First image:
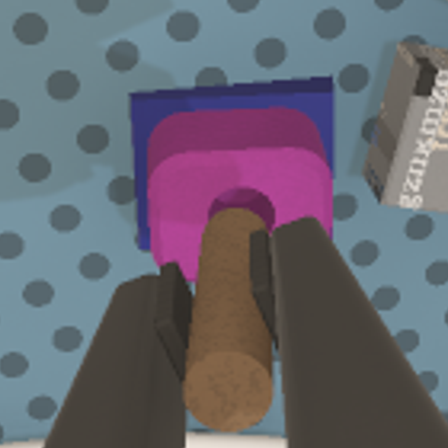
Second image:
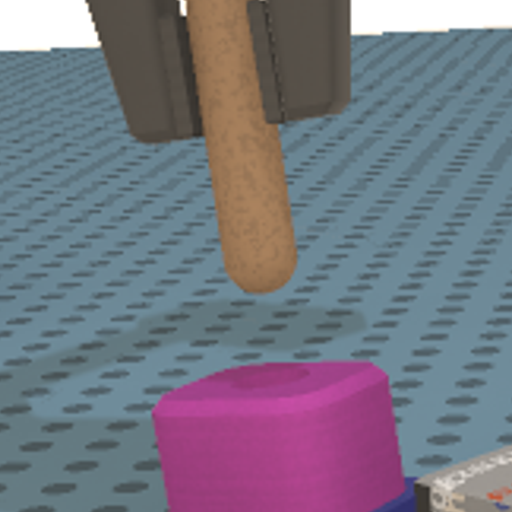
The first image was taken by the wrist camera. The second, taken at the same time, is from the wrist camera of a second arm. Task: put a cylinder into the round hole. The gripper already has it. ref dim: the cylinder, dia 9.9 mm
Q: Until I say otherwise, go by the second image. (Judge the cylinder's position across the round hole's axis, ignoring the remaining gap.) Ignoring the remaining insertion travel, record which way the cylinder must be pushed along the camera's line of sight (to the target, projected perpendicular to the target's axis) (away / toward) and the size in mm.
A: Toward, 3.9 mm

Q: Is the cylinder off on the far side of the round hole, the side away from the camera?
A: Yes

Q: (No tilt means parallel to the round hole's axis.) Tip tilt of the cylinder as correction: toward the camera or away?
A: As correction, the tip should be tilted 9° away from the camera.

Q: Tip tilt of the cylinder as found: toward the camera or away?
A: As found, the tip is tilted 9° toward the camera.

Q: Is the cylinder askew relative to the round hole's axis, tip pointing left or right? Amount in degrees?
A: left, 1°
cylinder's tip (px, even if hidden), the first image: (236, 229)
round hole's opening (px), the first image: (241, 217)
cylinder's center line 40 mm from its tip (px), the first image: (230, 357)
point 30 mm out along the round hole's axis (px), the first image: (256, 323)
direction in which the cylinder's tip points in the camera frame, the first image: [0.02, -0.31, 0.95]
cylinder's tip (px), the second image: (265, 293)
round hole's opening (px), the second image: (270, 378)
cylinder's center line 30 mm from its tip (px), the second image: (232, 68)
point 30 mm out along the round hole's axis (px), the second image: (232, 154)
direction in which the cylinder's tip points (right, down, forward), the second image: [0.15, 0.99, 0.04]
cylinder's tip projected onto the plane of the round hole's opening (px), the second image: (278, 371)
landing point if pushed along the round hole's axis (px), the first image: (232, 196)

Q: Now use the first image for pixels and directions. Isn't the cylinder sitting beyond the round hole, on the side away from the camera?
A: No

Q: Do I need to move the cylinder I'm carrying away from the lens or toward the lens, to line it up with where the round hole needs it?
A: I need to move it away from the lens.
